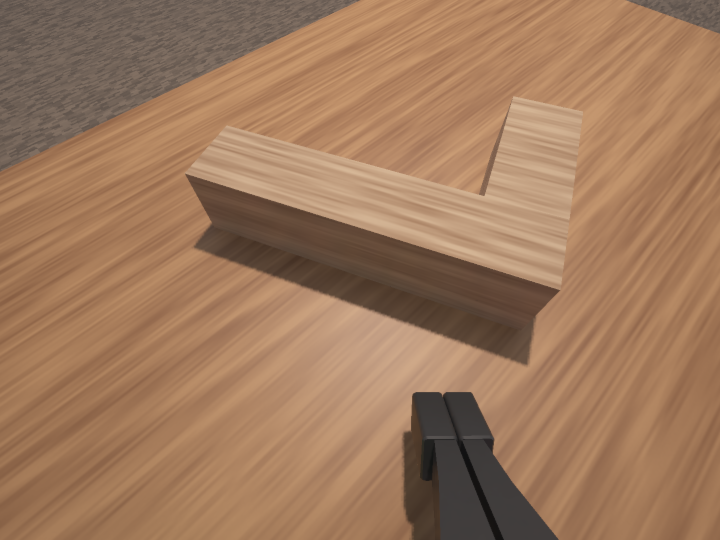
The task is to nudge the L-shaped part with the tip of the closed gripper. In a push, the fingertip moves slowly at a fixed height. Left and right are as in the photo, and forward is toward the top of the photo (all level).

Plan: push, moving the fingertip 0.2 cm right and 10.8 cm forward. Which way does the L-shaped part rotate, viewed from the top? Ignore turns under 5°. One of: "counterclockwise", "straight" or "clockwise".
counterclockwise

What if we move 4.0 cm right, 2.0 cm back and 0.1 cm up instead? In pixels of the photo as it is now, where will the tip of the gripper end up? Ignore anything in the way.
(593, 484)
